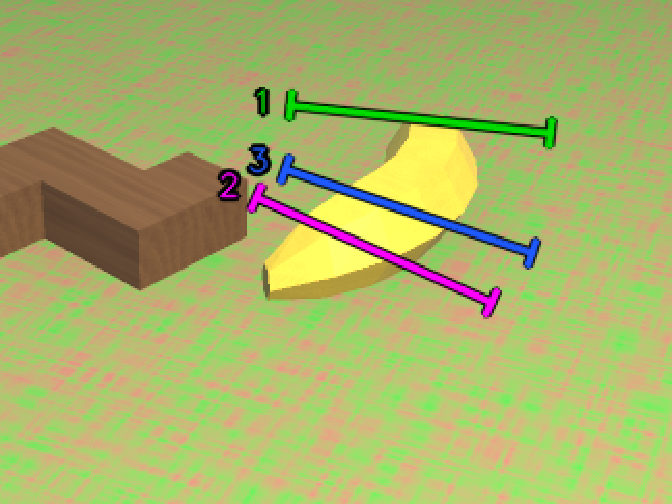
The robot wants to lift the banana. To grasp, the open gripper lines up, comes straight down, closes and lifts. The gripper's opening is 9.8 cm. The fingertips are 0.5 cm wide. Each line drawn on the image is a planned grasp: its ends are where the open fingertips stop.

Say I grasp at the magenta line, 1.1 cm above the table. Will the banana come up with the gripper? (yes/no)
yes
